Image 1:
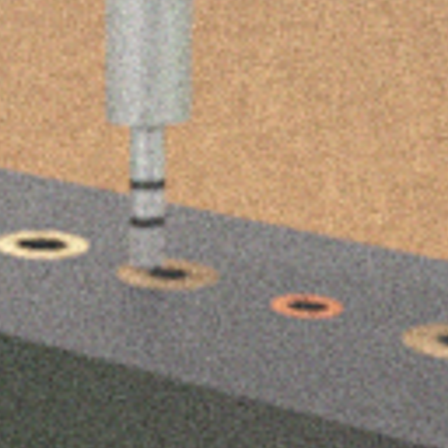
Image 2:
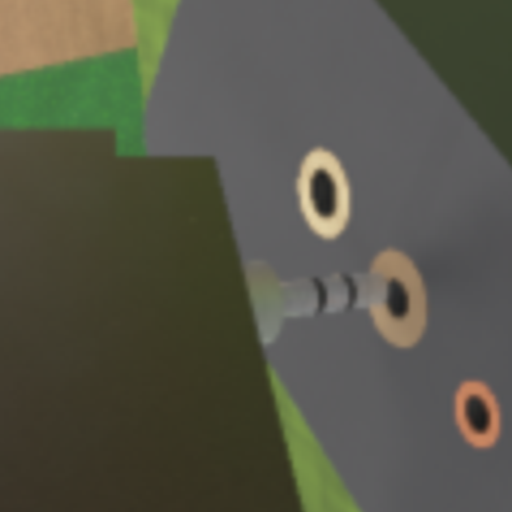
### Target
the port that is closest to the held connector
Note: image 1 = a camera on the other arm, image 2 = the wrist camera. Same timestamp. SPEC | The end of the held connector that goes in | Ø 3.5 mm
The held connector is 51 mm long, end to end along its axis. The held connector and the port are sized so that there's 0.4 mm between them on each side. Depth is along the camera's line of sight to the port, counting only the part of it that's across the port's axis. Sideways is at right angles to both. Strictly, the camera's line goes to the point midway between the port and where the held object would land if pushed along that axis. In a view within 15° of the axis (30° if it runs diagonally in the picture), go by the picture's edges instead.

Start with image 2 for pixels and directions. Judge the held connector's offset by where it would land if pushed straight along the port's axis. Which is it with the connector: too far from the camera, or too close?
Too far from the camera, 1.8 mm.
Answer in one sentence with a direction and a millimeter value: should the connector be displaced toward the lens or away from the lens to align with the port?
It should be displaced 1.8 mm toward the lens.
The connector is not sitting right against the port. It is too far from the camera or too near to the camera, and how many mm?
Too far from the camera, by 1.8 mm.
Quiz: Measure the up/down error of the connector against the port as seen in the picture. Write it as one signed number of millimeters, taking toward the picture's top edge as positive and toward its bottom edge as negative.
+1.4 mm
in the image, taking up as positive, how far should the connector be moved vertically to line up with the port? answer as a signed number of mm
-1.4 mm
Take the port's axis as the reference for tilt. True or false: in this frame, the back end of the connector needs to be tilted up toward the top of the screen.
False
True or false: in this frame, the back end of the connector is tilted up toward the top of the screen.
True
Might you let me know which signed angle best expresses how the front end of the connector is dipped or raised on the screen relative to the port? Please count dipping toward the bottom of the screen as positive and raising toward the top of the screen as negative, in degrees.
+4°
